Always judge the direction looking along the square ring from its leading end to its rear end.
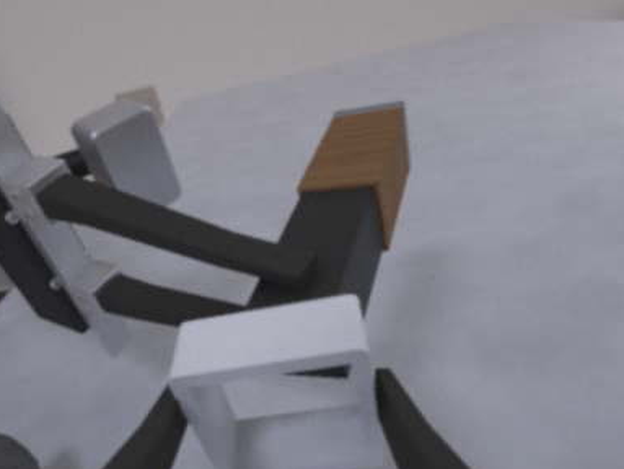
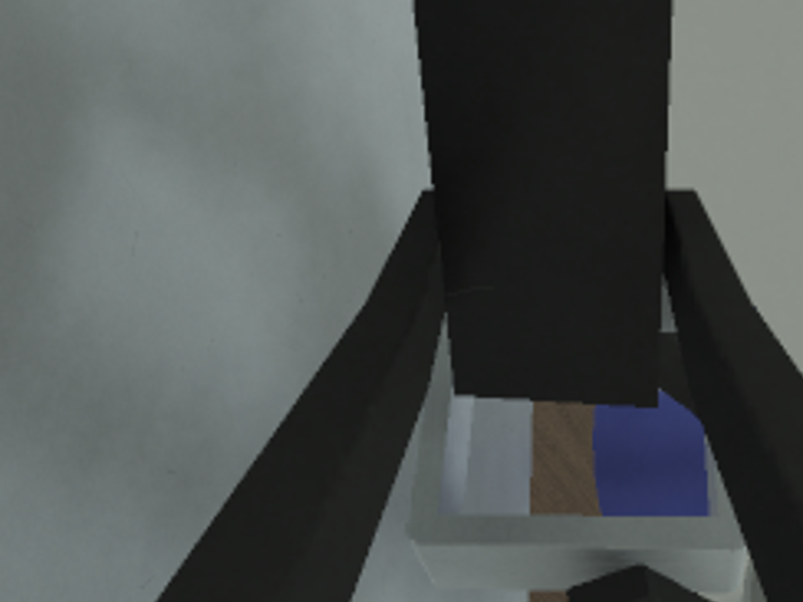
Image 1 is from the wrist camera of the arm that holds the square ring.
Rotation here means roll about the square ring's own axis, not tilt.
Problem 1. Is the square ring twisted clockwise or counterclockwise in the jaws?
clockwise
